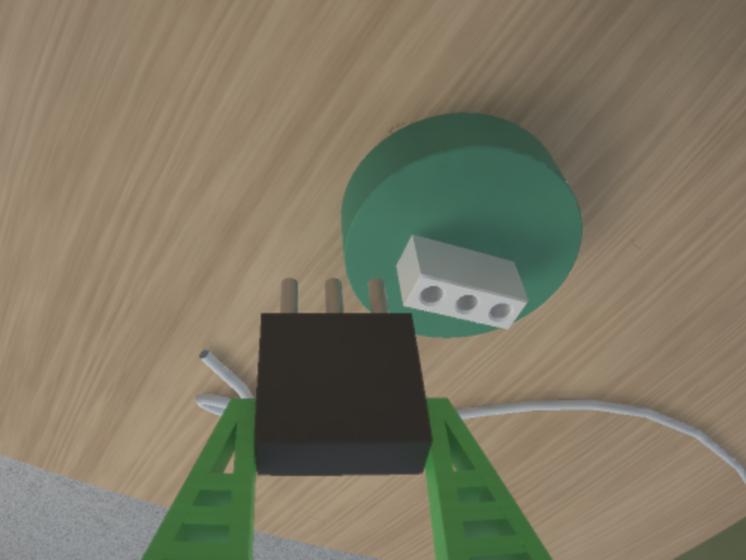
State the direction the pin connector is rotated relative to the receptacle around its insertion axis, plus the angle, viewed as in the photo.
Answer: counterclockwise, 16°
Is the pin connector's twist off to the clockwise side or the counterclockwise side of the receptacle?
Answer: counterclockwise
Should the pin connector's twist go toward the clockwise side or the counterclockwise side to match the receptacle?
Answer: clockwise
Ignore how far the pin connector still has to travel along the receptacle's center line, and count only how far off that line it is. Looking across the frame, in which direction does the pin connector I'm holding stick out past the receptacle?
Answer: To the left.
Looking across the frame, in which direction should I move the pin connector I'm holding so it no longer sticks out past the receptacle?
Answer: To the right.
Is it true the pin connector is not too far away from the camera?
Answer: Yes
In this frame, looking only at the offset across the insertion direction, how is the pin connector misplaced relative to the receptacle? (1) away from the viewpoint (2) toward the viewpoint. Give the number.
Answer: 2
